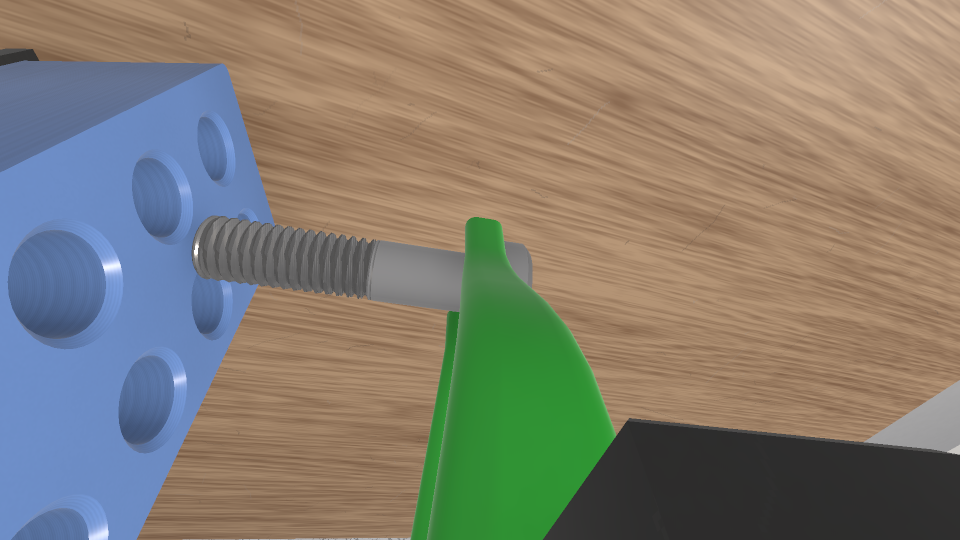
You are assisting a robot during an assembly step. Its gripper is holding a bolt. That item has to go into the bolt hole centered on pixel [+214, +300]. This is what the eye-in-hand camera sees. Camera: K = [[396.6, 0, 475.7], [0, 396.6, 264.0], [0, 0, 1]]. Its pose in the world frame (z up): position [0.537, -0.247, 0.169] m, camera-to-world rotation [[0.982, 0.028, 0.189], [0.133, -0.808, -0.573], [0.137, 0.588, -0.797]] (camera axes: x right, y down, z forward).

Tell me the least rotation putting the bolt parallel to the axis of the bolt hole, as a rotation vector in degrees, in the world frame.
[-1, 7, 9]
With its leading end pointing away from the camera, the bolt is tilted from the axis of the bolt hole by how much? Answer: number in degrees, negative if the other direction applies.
0
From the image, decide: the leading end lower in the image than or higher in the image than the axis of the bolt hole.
Higher
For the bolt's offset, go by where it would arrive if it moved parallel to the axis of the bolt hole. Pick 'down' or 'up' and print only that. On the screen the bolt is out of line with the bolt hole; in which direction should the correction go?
down
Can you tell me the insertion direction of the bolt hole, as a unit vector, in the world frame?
[-1.00, -0.10, 0.00]
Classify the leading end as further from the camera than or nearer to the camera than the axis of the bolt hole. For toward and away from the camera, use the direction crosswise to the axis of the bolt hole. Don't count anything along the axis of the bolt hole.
Nearer
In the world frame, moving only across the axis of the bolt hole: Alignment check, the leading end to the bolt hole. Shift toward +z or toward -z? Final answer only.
+z
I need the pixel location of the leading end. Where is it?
(209, 246)
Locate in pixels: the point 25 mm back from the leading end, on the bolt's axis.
(295, 258)
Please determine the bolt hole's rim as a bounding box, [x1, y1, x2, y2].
[195, 268, 229, 333]
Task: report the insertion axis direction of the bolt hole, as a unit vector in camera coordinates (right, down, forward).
[-0.99, 0.05, -0.13]
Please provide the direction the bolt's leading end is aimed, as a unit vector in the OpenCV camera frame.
[-0.98, -0.15, -0.13]
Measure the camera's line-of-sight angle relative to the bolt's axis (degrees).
63
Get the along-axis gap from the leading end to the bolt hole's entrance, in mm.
1.9
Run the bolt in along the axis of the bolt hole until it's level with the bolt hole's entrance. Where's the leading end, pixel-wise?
(202, 246)
